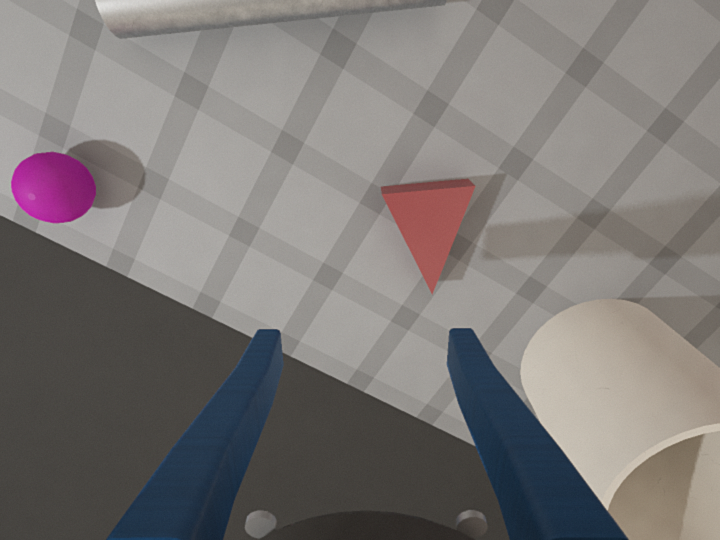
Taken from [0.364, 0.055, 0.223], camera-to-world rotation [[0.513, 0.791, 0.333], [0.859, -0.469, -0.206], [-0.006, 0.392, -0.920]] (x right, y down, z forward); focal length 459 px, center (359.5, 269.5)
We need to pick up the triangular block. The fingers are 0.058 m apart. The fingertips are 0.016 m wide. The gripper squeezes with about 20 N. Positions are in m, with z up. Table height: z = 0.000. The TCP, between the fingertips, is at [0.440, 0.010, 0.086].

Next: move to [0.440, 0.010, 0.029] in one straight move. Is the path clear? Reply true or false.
true

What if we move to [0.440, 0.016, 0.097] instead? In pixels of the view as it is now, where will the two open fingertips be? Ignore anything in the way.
[290, 359] and [468, 359]

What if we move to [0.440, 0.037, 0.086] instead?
[348, 314] and [520, 313]

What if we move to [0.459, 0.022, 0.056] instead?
[342, 330] and [480, 329]

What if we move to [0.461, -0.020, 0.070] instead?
[256, 396] and [398, 395]

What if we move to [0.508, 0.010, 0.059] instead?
[376, 426] and [505, 426]

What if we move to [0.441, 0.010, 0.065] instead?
[292, 321] and [440, 321]

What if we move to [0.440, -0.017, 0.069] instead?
[233, 354] and [379, 354]
